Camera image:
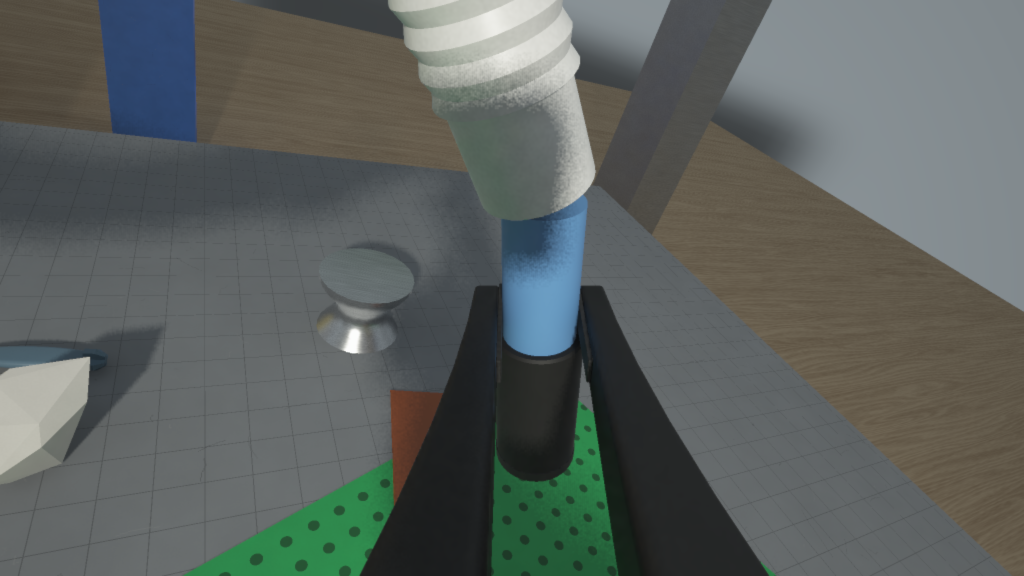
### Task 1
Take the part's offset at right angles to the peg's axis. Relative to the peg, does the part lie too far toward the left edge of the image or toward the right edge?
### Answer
It lies too far toward the left edge.
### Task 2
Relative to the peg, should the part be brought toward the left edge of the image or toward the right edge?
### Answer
It should be brought toward the right edge.
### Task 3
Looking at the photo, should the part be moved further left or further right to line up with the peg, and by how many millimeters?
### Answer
Further right, 1.5 mm
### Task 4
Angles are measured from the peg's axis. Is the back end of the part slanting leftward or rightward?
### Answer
It slants leftward.
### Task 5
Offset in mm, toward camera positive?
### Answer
1.2 mm
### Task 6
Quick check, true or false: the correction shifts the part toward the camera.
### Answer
False
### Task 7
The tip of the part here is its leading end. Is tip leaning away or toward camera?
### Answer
away
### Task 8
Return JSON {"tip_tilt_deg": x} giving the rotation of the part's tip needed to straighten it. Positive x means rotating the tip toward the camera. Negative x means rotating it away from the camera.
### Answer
{"tip_tilt_deg": 9.7}
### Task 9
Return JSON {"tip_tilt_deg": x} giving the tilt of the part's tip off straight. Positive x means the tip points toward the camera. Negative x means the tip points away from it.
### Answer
{"tip_tilt_deg": -9.7}
